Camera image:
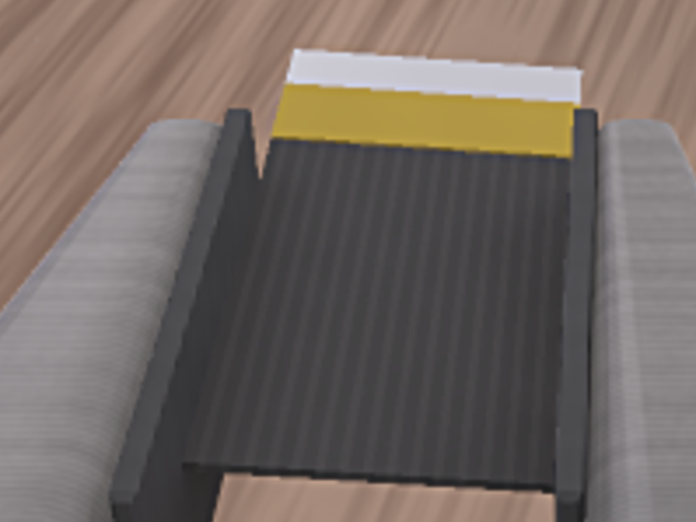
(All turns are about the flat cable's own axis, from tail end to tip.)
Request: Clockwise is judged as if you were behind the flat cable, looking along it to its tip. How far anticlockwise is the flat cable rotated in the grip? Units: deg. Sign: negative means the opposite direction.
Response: -5
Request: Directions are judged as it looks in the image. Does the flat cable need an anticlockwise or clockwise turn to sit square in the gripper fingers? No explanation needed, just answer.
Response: anticlockwise
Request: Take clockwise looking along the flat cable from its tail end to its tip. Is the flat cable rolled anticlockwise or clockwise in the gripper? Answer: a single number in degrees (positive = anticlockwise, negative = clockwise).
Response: -5
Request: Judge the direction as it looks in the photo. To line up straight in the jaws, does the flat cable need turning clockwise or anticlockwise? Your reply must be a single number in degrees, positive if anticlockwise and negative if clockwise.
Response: 5
